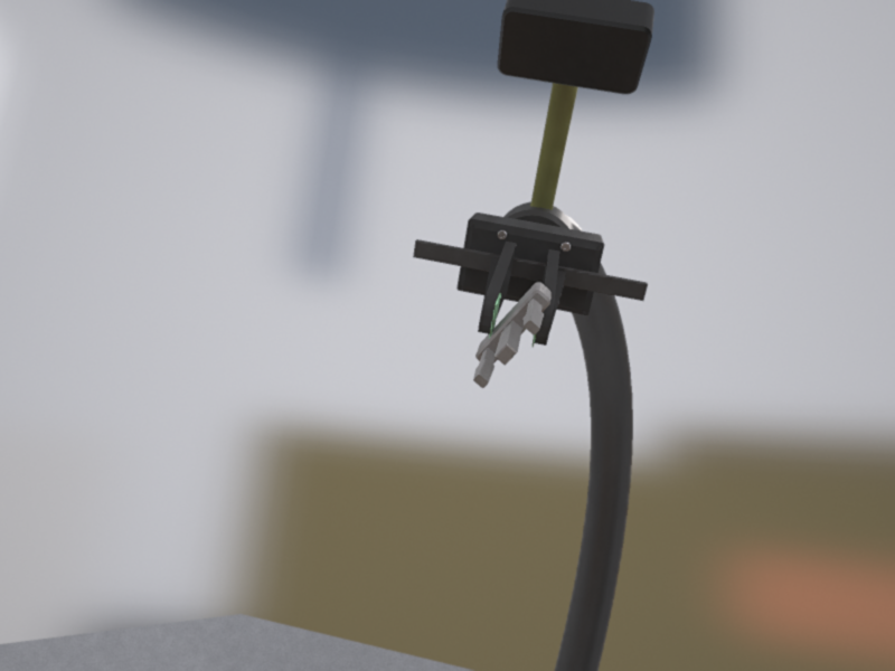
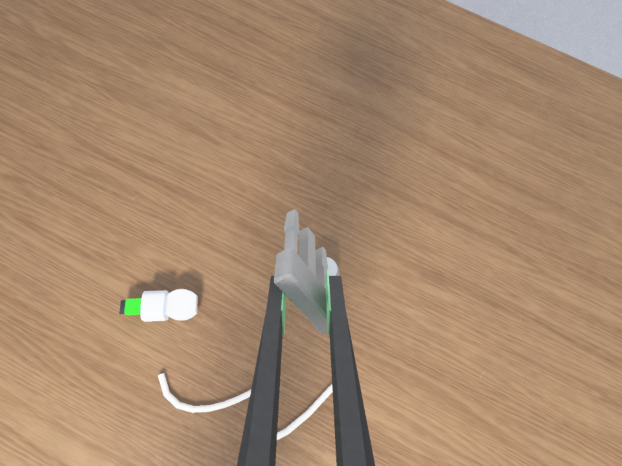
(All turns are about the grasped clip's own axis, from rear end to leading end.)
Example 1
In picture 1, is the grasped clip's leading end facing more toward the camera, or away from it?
toward

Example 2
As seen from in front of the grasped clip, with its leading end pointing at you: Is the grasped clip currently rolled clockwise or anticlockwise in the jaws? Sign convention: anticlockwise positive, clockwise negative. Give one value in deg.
-31

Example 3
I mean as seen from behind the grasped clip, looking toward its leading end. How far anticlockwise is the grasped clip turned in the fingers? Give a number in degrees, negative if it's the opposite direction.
31

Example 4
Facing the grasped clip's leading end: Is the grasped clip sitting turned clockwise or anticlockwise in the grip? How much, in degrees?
clockwise, 31°

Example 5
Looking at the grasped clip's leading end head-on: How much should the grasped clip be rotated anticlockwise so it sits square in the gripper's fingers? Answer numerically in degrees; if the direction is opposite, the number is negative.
31
